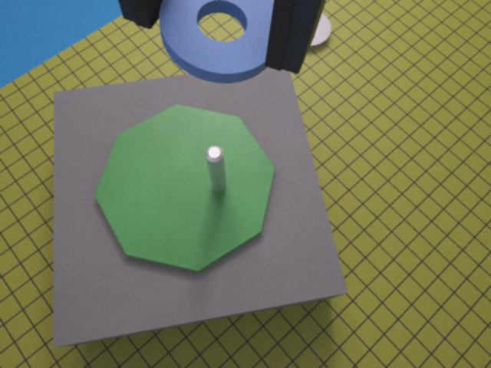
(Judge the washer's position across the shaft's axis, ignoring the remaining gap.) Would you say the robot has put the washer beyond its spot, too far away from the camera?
Yes
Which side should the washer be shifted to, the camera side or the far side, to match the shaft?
The camera side, 4.3 mm.
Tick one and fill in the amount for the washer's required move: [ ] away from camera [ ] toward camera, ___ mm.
Toward camera, 4.3 mm
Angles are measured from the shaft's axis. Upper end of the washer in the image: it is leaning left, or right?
right
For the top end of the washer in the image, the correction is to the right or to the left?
left
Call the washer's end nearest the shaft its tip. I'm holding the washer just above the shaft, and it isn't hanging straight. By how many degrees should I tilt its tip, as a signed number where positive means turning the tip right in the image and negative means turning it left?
7°
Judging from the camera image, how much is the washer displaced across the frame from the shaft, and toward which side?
8.6 mm toward the right
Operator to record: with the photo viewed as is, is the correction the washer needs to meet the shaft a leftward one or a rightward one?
Leftward
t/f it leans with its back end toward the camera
true
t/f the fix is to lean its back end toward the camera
false
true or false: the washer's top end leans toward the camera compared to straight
true
